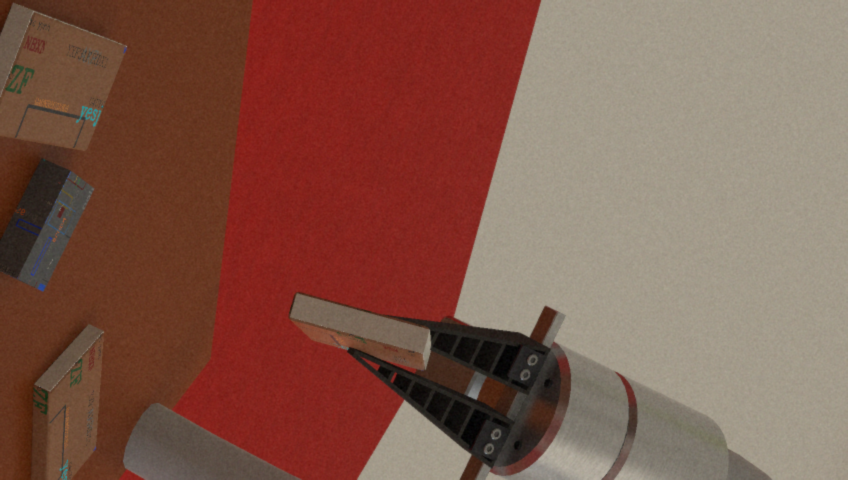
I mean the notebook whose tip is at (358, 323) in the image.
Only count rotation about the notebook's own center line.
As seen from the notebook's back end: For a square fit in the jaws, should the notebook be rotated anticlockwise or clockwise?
anticlockwise
